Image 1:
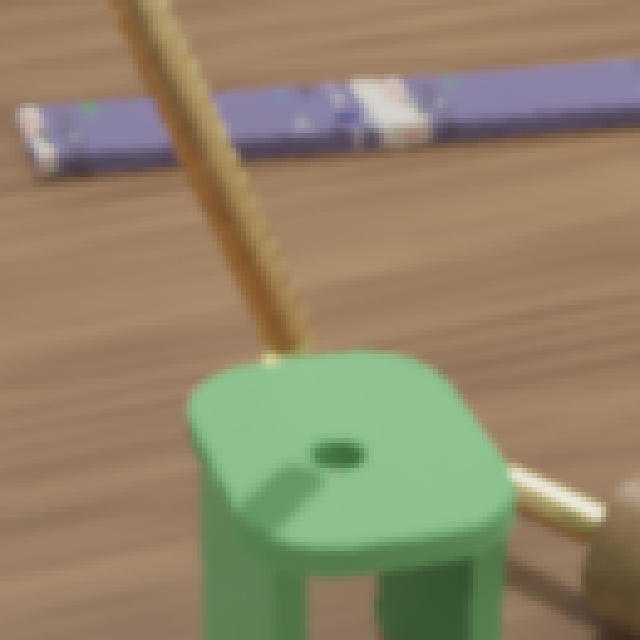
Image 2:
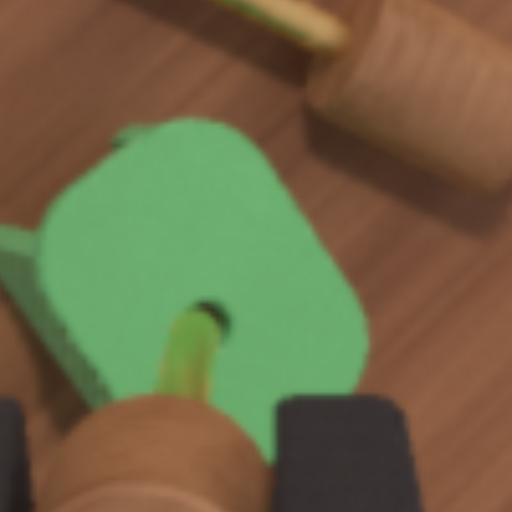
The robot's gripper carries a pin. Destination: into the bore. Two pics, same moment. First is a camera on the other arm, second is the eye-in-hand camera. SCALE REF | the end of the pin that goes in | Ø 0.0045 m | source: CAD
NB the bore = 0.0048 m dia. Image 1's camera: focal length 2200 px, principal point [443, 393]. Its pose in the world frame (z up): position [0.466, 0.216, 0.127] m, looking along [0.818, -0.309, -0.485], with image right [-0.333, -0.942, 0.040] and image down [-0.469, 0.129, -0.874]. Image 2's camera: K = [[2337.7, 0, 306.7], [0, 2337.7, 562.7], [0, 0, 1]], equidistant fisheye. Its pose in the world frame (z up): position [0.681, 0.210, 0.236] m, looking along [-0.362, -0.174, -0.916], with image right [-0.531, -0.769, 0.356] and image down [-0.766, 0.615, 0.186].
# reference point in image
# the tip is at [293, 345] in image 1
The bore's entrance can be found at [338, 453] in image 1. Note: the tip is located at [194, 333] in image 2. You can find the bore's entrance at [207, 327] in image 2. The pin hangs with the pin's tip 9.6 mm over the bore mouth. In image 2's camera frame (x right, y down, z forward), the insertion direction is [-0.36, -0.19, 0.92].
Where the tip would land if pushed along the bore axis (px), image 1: [292, 441]
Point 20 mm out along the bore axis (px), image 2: [282, 349]
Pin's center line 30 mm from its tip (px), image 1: [152, 36]
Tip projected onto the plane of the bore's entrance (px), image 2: [162, 323]
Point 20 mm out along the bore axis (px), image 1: [342, 246]
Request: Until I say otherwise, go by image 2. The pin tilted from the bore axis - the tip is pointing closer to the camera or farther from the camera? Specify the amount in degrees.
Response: Farther, 18°
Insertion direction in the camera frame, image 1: [-0.04, 0.87, 0.49]
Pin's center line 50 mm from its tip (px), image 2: [160, 501]
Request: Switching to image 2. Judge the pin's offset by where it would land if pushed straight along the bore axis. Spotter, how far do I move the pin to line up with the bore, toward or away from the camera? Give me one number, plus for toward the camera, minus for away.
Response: -4.4 mm
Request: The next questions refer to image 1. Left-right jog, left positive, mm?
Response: -4.1 mm
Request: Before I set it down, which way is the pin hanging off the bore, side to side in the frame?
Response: Left
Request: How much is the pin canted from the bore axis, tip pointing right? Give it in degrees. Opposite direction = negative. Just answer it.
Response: +22
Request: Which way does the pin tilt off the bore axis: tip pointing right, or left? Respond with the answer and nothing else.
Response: Right
